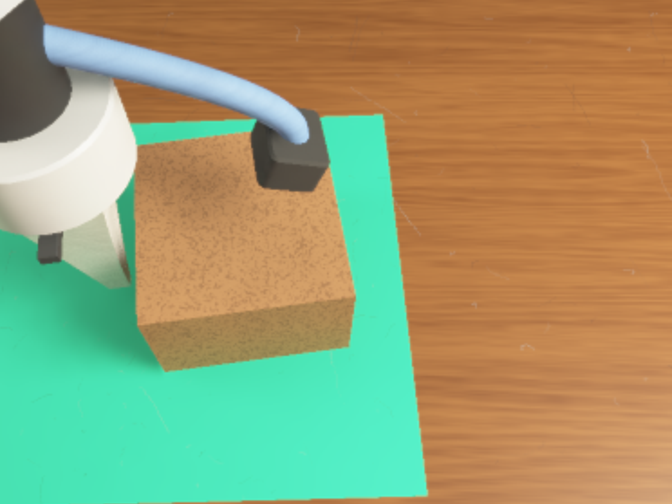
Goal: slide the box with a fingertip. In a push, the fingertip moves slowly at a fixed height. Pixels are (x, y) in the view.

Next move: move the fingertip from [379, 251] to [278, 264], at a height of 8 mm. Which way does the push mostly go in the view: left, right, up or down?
left

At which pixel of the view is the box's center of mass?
[242, 247]

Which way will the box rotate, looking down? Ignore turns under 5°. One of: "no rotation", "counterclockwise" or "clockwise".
no rotation
